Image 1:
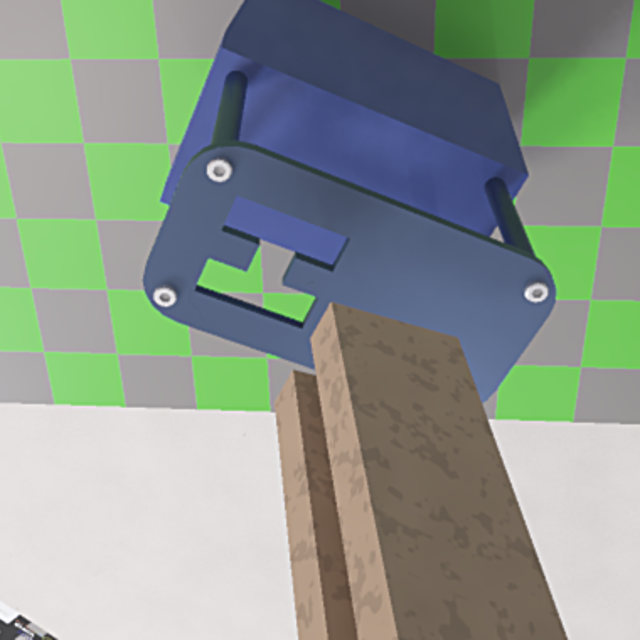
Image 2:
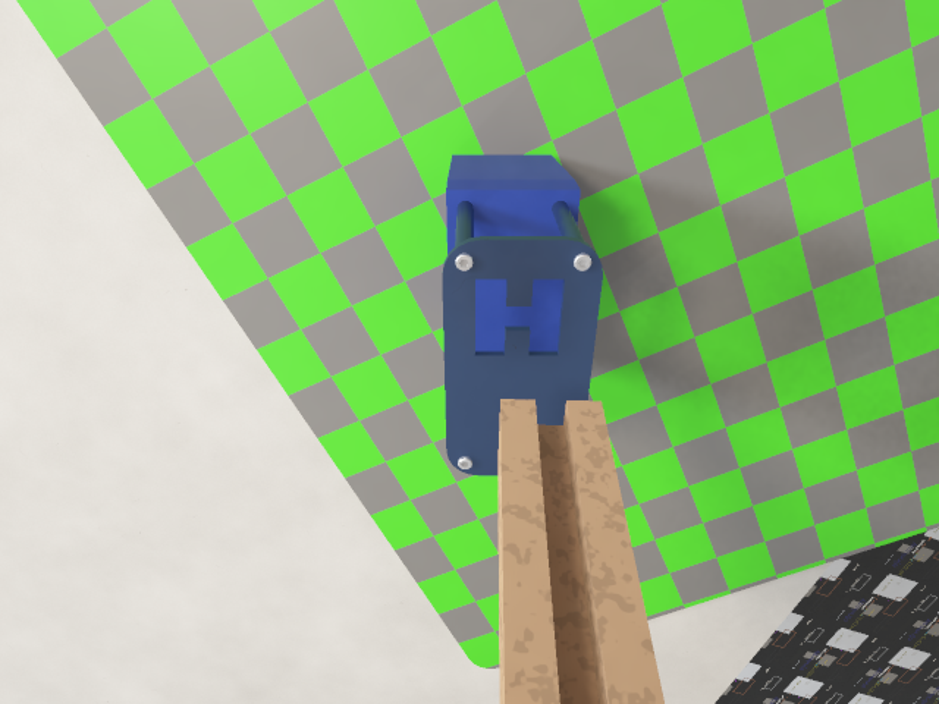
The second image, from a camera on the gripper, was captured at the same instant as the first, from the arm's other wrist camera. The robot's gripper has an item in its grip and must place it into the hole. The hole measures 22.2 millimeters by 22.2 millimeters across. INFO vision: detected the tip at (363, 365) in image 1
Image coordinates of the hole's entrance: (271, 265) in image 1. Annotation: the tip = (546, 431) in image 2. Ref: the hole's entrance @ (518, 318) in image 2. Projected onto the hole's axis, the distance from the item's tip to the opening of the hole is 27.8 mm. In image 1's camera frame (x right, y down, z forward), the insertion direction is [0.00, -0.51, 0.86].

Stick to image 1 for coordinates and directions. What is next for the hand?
Tilt the item's rear end 6° left and 5° towards the camera, pivoting on its tip. Shift the item 15.6 mm left and 1.4 mm towards the camera. Then slide it straight in.
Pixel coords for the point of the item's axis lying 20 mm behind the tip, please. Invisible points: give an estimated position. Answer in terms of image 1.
(385, 463)
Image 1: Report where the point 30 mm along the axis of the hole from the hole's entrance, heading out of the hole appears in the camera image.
(264, 368)
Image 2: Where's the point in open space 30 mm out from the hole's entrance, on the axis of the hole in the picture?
(528, 383)
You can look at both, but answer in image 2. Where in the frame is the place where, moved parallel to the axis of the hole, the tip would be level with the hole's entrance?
(535, 367)
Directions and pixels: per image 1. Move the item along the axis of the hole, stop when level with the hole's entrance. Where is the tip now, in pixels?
(355, 270)
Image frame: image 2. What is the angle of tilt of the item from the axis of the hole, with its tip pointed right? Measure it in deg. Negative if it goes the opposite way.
+3
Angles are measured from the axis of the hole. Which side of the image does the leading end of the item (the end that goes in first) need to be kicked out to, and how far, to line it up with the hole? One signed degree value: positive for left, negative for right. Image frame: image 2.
3°
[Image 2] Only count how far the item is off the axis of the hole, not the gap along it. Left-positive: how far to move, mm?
2.3 mm
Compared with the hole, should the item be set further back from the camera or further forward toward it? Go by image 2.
Further forward
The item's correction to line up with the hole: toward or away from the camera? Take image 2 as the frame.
Toward
